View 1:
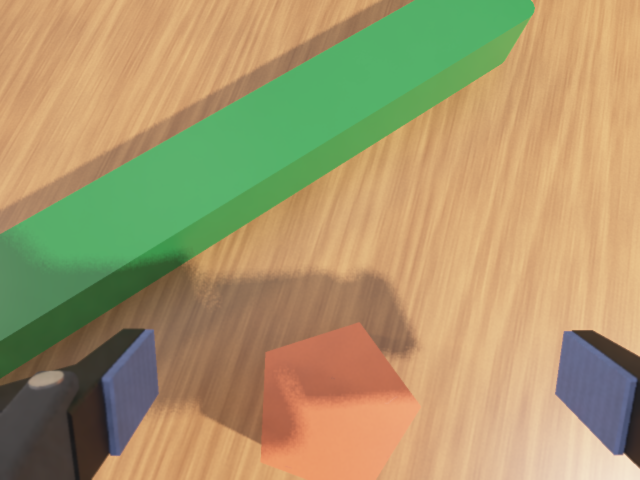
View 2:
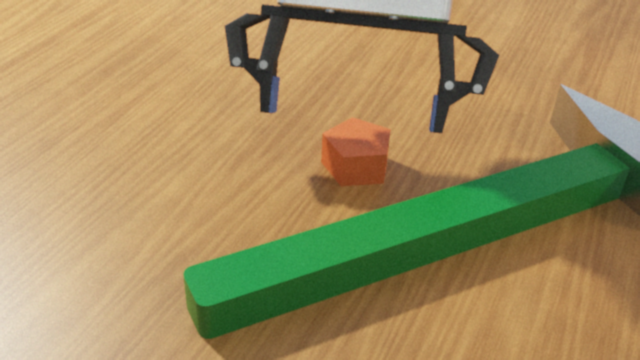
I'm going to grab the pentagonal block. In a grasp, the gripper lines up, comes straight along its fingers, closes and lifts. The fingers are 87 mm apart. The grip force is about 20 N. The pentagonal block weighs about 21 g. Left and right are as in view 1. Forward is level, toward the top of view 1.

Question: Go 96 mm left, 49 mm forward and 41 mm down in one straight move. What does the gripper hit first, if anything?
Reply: The hammer
